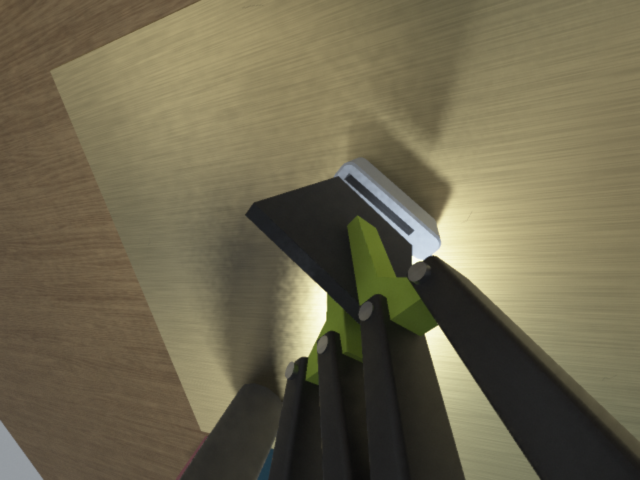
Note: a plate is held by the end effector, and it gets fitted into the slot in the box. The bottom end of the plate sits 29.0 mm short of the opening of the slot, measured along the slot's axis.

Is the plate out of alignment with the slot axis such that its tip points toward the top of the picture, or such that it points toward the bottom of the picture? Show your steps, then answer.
Tip at (372, 213)
50 mm back along its center line: (356, 238)
If it were straight, that would be at (355, 244)
The difference has a component of 6.2 px toward the top of the picture
At about 2.28 px/mm, that's 6.2 / 2.28 = 2.7 mm
Its tail end leans asin(2.7 / 50) = 3° that way, so its tip points toward the bottom of the picture
So: Down

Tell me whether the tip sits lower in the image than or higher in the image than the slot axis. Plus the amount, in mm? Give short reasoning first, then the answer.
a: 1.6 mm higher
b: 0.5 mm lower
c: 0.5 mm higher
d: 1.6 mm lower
Tip at (372, 213), slot at (379, 204)
Gap along the axis ≈ 29.0 mm
Pushed straight in, it lands at (378, 202)
Its miss has a component of 2.3 px toward the top of the picture
Scale that way ≈ 1.46 px/mm
Offset = 2.3 / 1.46 = 1.6 mm
So: a

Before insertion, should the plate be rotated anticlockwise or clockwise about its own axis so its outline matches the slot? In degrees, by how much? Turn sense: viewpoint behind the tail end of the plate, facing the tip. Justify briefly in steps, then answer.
Across its tip, its midline runs from (335, 179) to (409, 247)
Matched to the slot, that would run from (335, 179) to (410, 246)
So it's rolled about 1° clockwise
So: Anticlockwise, 1 deg

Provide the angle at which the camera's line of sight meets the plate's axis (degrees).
14 deg
